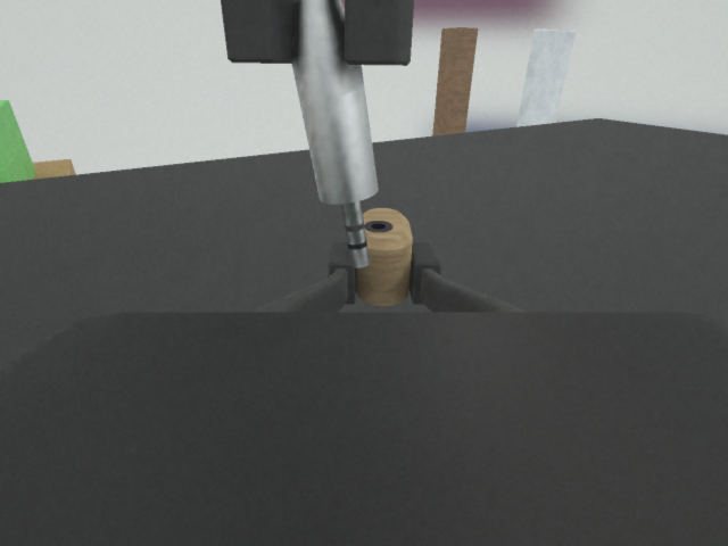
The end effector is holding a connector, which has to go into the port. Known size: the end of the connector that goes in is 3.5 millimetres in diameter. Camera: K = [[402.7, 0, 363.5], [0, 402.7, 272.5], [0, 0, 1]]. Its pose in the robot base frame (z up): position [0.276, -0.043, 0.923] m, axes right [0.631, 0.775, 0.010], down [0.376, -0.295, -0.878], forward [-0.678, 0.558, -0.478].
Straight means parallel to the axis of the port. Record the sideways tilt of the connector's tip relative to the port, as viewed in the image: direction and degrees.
Right, 8.5°
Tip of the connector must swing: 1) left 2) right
1
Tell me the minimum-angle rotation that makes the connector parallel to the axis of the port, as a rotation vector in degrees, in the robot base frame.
[-5, 7, 0]
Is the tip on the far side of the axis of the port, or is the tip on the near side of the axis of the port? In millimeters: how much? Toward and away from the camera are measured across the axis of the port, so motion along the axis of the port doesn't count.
near side, 33.8 mm
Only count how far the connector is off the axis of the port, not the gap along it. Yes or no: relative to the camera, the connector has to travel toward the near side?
No
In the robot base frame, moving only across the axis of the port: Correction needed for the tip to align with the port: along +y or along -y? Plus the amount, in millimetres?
+y, 24.7 mm
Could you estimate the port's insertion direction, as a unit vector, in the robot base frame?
[-0.03, 0.04, -1.00]
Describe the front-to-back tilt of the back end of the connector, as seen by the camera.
Leaning away from the camera
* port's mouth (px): [378, 226]
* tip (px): [361, 265]
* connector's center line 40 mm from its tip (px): [318, 15]
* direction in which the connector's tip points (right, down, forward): [0.15, 0.87, 0.47]
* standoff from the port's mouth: 7.3 mm
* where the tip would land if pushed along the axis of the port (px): [361, 298]
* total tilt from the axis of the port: 8.9 deg
